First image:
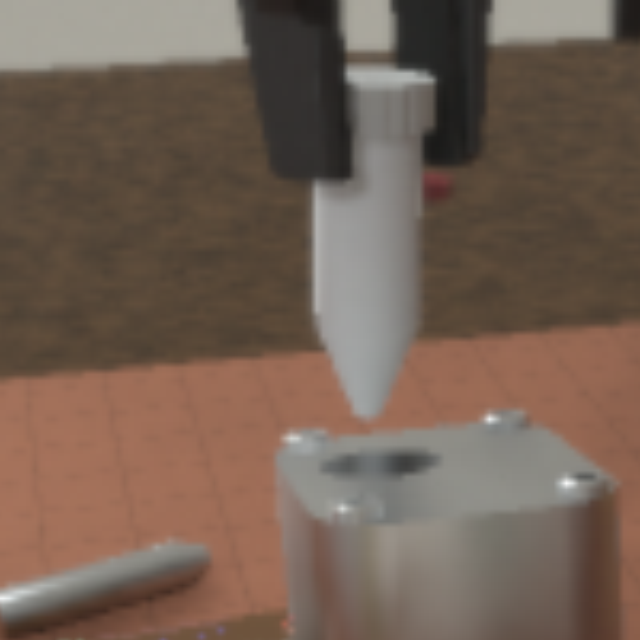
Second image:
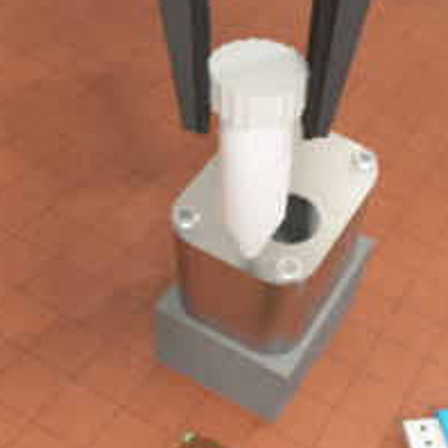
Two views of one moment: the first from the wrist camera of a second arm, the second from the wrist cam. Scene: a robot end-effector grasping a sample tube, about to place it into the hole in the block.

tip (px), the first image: (367,414)
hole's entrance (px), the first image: (380,463)
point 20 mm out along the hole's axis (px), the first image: (369,316)
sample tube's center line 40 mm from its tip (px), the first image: (367,126)
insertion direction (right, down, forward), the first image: [0.05, 0.93, 0.36]
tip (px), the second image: (250,252)
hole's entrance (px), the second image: (288,217)
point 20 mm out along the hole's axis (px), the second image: (296,158)
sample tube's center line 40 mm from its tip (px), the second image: (257,99)
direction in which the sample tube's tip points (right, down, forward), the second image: [-0.07, 0.56, 0.82]
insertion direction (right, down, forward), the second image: [-0.08, 0.46, 0.88]
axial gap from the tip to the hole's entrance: 3.5 mm
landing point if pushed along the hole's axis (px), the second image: (249,261)
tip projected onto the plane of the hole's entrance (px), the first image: (369,438)
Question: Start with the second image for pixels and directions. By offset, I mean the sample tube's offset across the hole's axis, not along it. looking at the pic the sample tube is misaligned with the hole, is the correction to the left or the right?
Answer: to the right
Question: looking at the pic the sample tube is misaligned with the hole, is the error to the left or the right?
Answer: to the left
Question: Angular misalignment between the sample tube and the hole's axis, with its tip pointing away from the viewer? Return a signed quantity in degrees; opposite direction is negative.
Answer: -7
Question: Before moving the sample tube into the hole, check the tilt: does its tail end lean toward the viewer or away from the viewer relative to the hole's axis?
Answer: away
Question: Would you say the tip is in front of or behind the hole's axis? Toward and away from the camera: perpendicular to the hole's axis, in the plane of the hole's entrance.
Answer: in front
